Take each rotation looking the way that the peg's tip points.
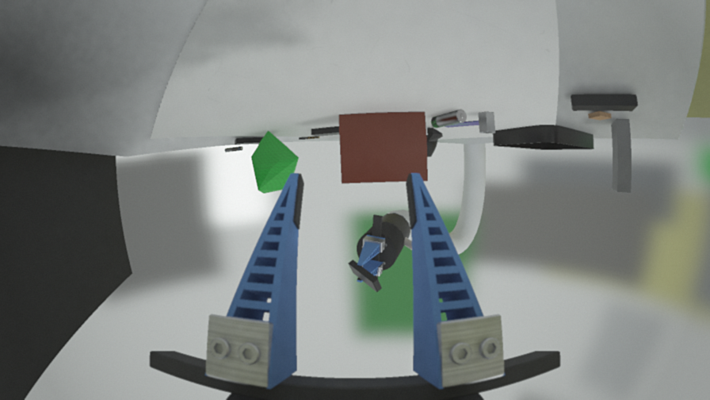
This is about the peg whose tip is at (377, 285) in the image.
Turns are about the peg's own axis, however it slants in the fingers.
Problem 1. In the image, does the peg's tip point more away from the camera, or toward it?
toward

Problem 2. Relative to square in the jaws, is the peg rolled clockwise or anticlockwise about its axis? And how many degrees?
26.1 deg clockwise

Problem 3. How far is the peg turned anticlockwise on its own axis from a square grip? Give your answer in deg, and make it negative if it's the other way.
-26.1
